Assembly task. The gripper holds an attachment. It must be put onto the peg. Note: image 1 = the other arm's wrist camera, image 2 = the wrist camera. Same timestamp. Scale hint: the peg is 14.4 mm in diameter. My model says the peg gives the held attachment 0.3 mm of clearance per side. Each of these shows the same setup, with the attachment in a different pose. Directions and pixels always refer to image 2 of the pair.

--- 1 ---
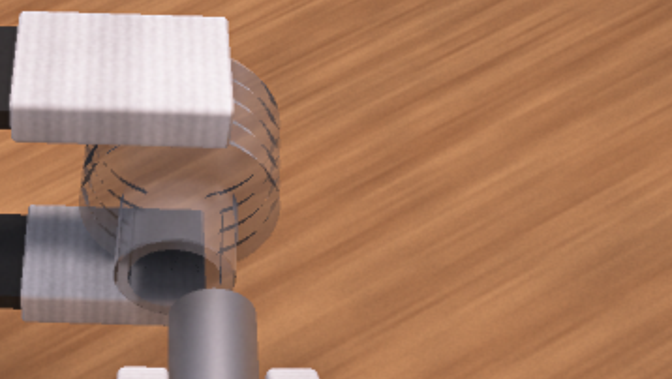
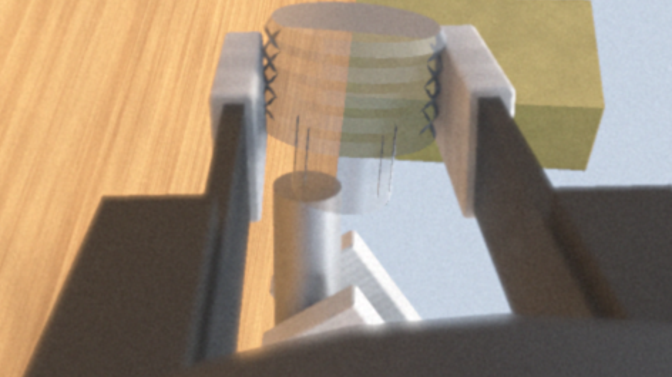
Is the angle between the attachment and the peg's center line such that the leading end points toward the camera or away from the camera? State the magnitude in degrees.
toward, 2 degrees

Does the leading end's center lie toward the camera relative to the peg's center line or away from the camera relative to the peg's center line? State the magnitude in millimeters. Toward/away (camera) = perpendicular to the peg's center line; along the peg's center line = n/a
toward, 6.5 mm

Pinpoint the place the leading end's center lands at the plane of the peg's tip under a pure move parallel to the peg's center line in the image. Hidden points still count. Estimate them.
[340, 201]

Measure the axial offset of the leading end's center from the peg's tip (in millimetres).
2.0 mm

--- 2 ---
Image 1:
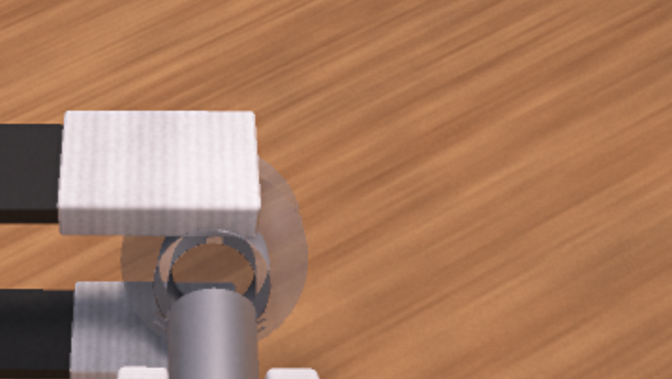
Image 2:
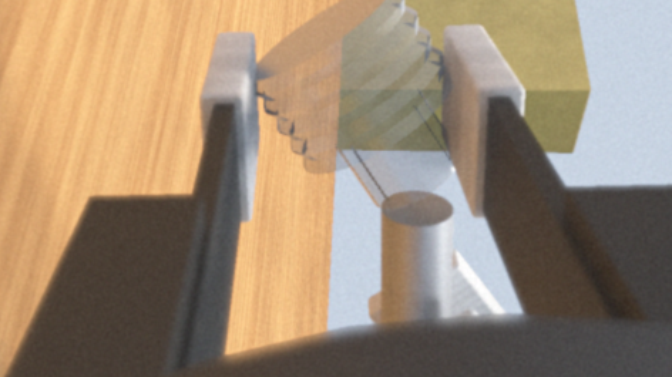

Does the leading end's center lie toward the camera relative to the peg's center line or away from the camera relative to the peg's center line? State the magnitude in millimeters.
0.0 mm

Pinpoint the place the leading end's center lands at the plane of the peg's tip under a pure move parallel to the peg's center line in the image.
[416, 207]

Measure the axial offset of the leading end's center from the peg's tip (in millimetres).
6.7 mm

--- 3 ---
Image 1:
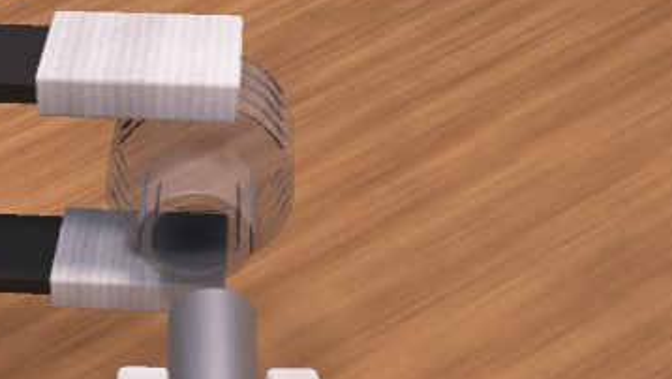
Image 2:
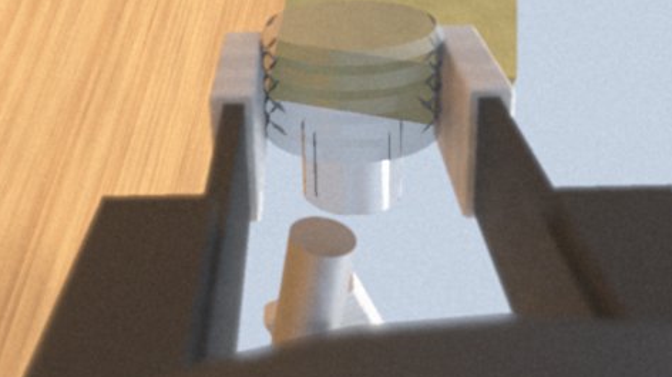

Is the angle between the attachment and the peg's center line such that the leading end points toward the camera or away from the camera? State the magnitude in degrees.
toward, 2 degrees

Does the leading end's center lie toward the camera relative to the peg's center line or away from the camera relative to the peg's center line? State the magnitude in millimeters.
toward, 2.2 mm

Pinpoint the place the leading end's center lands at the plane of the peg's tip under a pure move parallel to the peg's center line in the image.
[341, 246]

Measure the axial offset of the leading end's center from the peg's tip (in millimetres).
13.4 mm

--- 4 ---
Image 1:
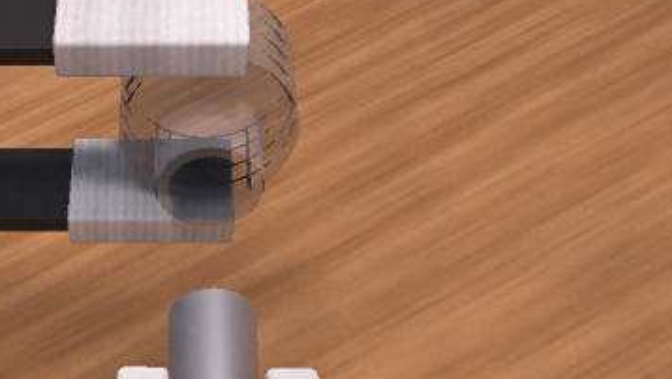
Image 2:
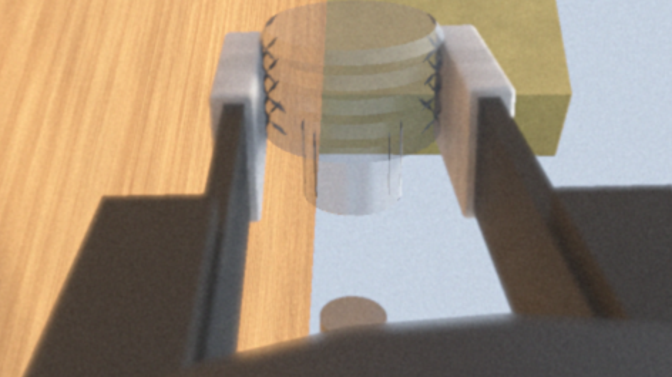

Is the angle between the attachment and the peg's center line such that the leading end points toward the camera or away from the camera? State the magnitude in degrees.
0 degrees

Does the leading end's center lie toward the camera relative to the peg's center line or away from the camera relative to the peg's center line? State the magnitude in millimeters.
0.0 mm

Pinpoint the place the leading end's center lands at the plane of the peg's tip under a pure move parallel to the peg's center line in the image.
[353, 316]

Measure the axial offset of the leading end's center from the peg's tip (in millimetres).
29.9 mm

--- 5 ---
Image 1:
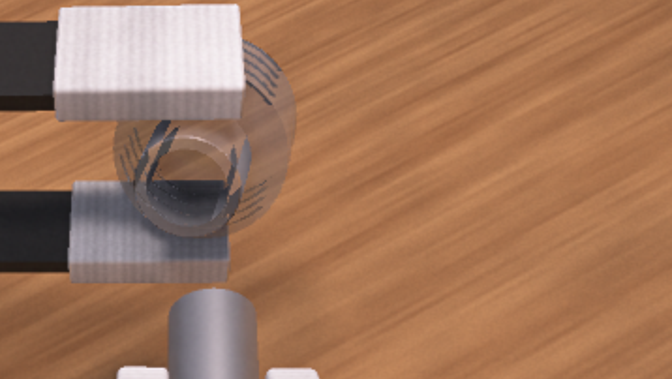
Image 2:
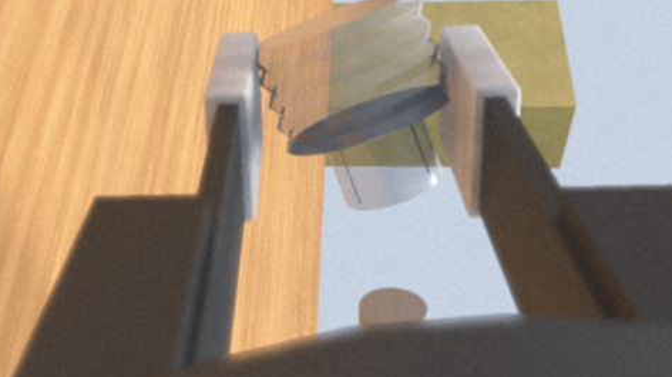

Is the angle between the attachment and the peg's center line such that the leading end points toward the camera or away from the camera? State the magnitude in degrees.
toward, 8 degrees

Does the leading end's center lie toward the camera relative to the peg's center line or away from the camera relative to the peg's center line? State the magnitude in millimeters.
toward, 4.1 mm

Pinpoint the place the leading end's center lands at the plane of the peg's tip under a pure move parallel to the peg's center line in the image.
[393, 319]

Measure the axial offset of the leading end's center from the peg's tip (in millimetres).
30.0 mm
